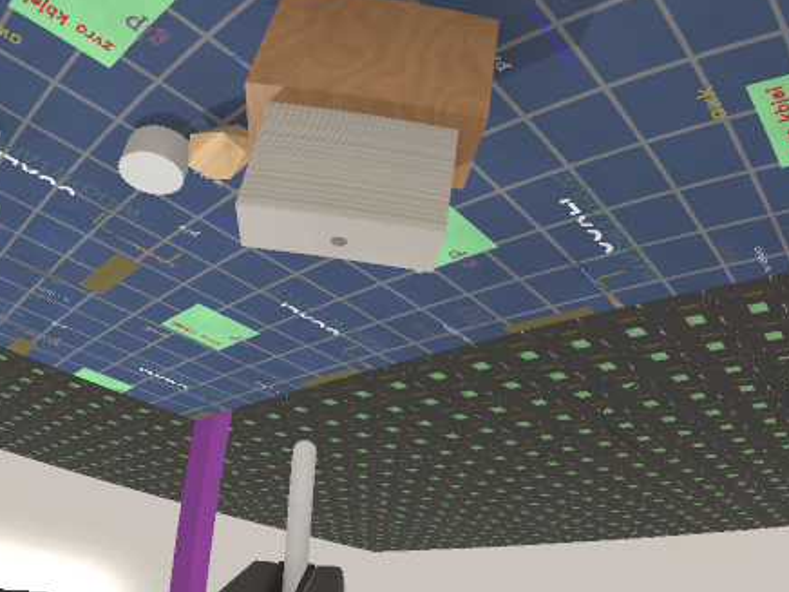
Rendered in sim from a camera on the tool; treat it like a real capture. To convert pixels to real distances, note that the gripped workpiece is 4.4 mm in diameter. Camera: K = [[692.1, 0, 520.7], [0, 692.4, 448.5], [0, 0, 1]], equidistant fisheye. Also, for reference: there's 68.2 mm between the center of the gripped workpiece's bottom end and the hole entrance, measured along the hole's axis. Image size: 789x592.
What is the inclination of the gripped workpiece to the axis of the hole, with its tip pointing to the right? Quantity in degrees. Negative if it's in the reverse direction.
-3

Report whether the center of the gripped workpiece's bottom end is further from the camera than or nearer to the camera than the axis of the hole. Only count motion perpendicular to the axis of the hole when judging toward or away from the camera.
Nearer

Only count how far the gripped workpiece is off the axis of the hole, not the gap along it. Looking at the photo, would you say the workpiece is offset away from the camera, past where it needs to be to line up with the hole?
No
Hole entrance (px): (339, 241)
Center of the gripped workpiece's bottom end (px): (305, 440)
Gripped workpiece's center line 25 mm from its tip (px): (295, 574)
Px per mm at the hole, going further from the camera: 1.9
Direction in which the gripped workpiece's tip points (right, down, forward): [0.01, -0.97, 0.26]
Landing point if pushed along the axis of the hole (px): (358, 156)
